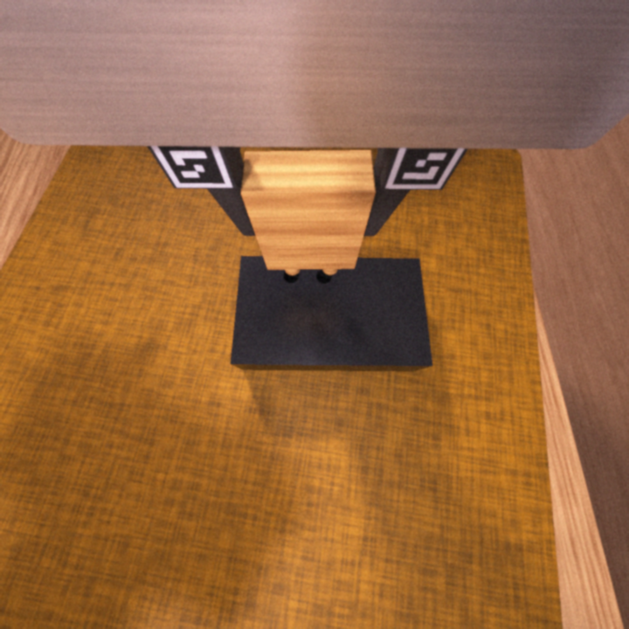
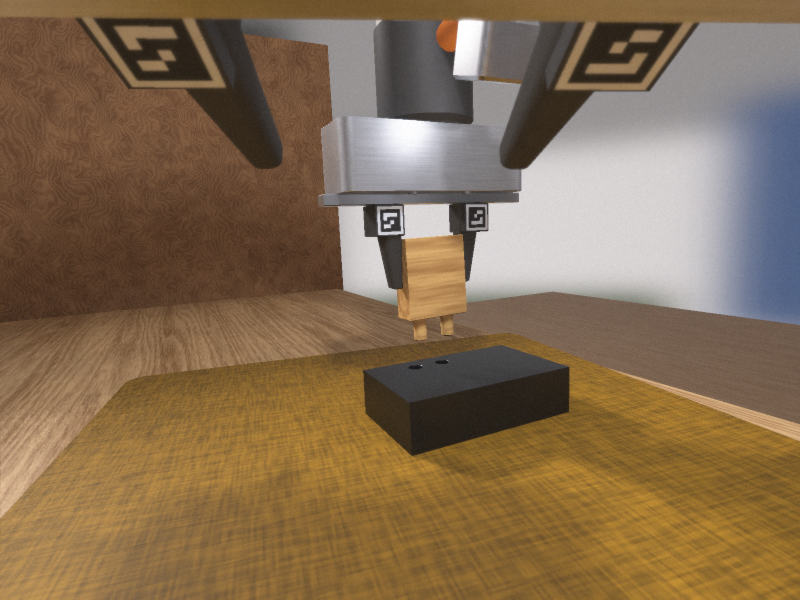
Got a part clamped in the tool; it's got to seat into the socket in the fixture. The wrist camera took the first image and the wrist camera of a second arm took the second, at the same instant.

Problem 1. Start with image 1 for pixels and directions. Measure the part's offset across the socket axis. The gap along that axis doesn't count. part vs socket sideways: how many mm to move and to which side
2.0 mm, left
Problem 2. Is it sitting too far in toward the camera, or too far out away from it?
Too far in toward the camera
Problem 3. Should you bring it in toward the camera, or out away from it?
Out away from it
